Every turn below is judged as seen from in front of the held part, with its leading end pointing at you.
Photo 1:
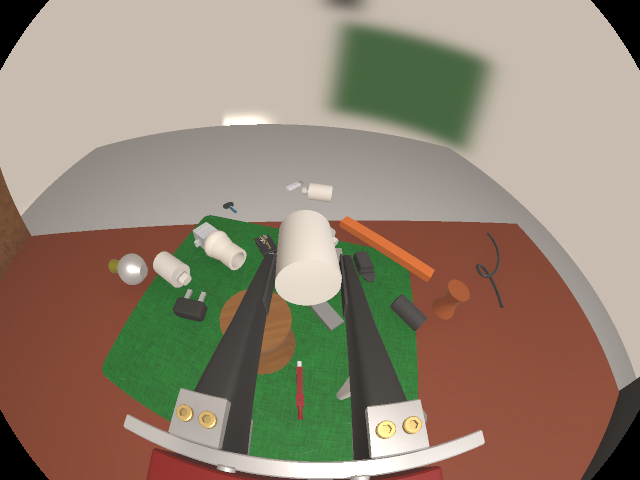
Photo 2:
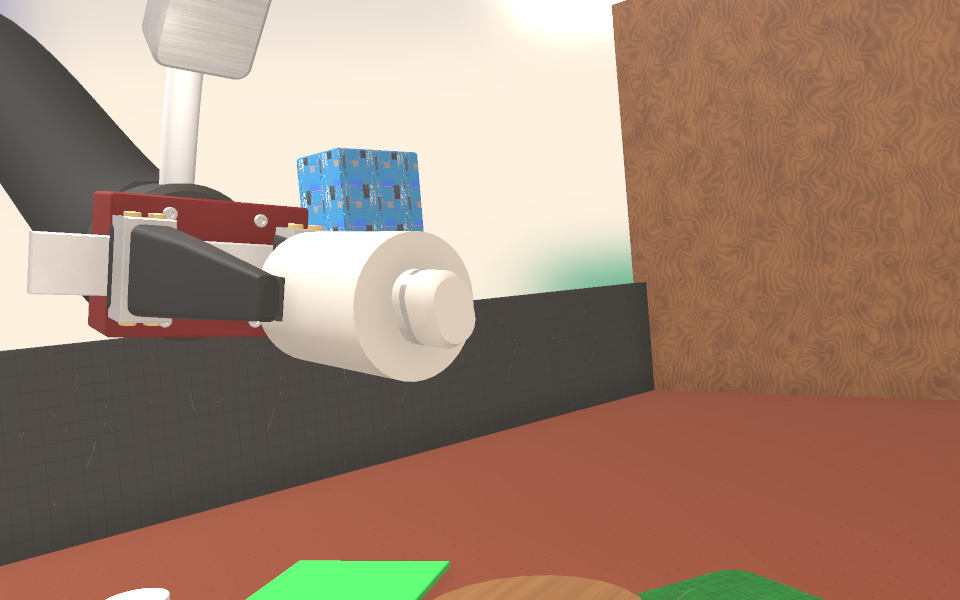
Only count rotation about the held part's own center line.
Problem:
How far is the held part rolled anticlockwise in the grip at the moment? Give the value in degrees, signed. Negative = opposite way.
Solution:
20

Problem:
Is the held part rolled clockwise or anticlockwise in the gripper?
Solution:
Anticlockwise
